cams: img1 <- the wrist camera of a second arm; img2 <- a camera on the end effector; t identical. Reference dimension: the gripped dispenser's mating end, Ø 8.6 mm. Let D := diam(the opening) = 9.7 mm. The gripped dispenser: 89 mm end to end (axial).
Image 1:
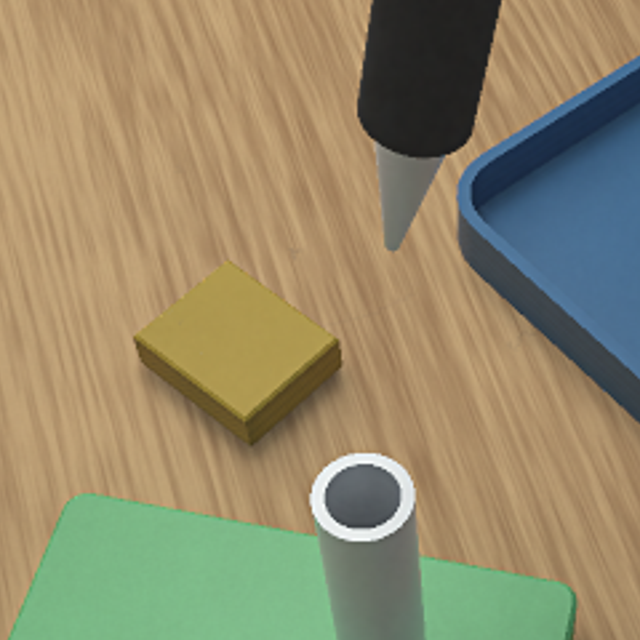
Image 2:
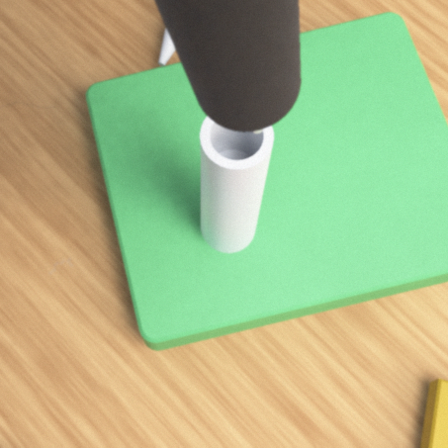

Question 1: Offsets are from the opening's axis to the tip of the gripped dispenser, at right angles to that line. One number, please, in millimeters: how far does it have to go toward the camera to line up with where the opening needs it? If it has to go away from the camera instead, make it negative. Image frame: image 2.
-13.2 mm
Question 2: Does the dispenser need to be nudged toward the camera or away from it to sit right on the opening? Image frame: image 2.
Away from it
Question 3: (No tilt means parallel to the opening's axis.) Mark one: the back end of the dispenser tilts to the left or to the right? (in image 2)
left
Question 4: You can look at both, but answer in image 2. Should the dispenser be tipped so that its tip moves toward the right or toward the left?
Its tip should move toward the left.
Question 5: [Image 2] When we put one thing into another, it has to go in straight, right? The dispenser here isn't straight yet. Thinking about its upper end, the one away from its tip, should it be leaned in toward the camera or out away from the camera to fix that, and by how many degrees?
Out away from the camera, 9 degrees.
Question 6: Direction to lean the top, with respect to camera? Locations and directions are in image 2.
Away from the camera.
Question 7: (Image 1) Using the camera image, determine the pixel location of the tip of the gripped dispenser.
(392, 245)
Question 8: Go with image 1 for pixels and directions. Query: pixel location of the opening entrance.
(362, 496)
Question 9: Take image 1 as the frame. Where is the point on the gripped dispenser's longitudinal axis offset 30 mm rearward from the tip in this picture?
(431, 30)
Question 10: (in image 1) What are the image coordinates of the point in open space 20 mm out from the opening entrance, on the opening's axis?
(351, 406)
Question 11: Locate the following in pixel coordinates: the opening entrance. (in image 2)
(236, 135)
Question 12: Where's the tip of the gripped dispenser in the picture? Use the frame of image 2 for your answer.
(257, 127)
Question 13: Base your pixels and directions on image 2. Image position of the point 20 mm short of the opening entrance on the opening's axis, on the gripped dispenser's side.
(241, 84)
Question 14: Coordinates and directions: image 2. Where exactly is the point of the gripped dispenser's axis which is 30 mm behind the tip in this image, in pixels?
(238, 45)
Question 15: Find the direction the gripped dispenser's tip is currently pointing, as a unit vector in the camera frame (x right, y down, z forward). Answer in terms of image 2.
[0.23, 0.23, 0.95]
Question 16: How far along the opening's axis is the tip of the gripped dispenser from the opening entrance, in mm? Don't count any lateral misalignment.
33.5 mm
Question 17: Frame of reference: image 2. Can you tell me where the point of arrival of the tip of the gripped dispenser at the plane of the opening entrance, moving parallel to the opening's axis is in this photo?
(245, 206)
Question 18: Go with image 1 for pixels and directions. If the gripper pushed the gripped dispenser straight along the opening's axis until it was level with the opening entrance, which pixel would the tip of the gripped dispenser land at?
(405, 413)
